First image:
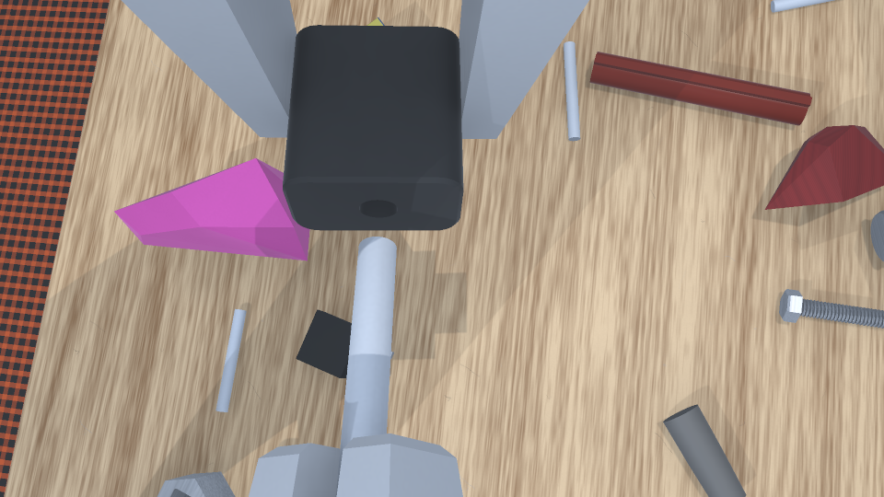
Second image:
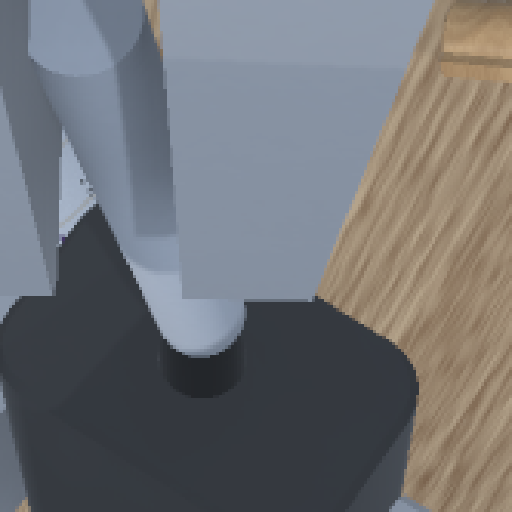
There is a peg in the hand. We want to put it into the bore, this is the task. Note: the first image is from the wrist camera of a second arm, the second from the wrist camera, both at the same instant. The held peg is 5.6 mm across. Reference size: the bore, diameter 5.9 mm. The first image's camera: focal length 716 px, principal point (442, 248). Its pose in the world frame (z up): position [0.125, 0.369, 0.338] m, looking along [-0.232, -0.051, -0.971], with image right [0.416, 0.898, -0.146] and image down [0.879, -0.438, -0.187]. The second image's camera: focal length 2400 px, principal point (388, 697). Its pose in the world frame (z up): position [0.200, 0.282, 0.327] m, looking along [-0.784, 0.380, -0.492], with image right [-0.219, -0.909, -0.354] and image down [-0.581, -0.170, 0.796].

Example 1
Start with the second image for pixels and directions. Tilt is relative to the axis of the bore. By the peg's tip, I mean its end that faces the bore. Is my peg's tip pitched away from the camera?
Yes.
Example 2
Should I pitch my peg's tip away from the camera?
No.
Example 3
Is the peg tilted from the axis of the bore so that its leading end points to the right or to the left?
right
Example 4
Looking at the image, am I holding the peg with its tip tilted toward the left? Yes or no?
No
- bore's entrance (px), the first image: (378, 209)
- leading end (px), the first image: (377, 247)
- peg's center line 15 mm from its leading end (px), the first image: (371, 336)
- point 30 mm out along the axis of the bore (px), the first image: (373, 406)
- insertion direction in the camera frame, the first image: [-0.01, -0.91, 0.41]
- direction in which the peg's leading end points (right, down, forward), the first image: [0.01, -0.81, 0.58]
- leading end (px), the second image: (201, 313)
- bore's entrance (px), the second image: (202, 357)
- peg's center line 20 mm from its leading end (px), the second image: (162, 218)
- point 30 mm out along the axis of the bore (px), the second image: (194, 125)
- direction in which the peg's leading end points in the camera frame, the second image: [0.03, 0.10, 0.99]
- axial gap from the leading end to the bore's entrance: 6.4 mm
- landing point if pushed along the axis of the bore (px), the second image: (202, 356)
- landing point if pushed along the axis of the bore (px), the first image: (378, 209)
